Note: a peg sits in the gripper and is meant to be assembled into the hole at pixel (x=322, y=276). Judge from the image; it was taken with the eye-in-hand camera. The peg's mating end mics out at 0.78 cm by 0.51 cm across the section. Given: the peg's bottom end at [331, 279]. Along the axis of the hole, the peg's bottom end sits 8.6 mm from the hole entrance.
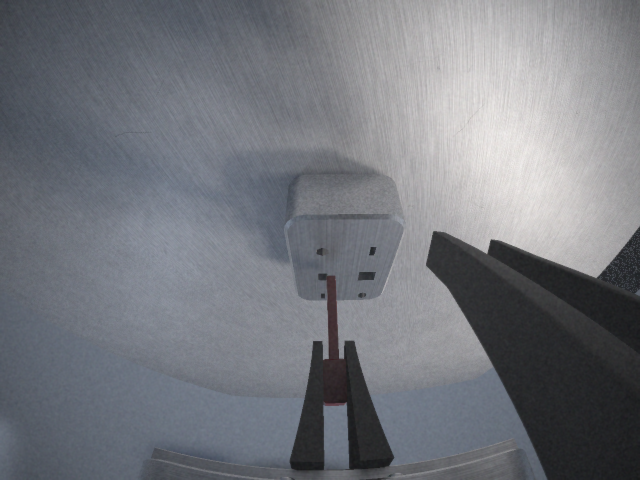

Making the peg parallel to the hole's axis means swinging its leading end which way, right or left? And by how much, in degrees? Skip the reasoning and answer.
0.4 deg right
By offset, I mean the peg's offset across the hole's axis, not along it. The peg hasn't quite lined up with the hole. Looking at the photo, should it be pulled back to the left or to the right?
It should be pulled back to the left.
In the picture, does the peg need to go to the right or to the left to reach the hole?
It needs to go to the left.
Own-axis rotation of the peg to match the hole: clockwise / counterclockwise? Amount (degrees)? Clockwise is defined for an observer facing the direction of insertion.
Hard to tell from this view: probably between 16.0 deg clockwise and 20.0 deg counterclockwise. I'd look again from closer, or from another side.
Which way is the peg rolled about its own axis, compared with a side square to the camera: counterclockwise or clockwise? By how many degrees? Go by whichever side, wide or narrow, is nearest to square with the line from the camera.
Hard to tell from this view: somewhere between 20.0 deg clockwise and 15.0 deg counterclockwise. A closer look or another angle would help.
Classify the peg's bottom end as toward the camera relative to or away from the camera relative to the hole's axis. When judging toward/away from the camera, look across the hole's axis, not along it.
toward
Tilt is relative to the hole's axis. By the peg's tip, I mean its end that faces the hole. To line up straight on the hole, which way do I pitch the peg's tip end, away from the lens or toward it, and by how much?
Toward the lens, 4.3°
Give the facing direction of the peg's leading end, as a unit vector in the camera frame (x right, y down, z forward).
[-0.01, -0.75, 0.66]
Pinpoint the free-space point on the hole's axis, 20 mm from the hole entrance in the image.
[323, 305]
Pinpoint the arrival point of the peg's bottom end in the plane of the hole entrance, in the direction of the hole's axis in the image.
[330, 266]
